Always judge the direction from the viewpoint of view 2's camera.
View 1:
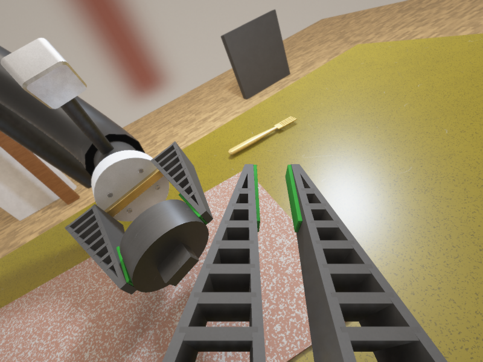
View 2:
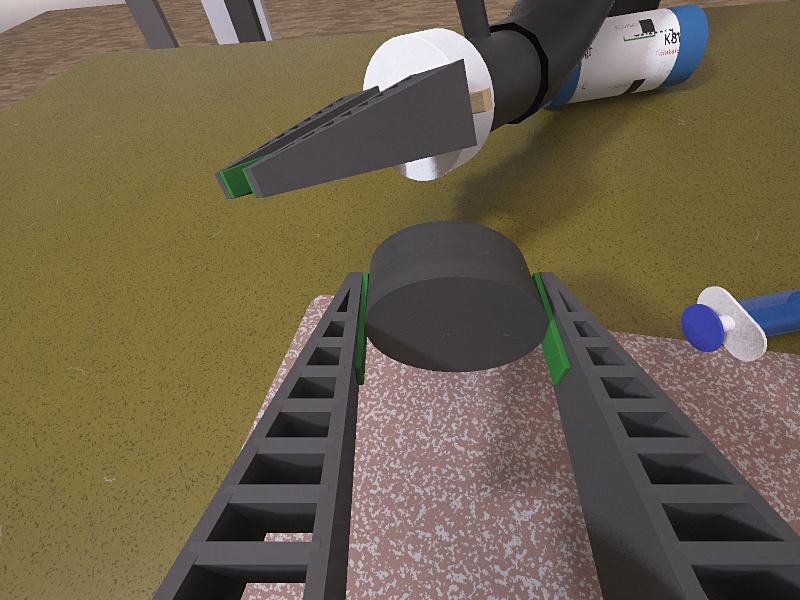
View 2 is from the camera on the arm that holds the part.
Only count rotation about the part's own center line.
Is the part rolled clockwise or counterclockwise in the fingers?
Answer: clockwise

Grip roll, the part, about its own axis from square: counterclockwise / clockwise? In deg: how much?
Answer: clockwise, 6.7°
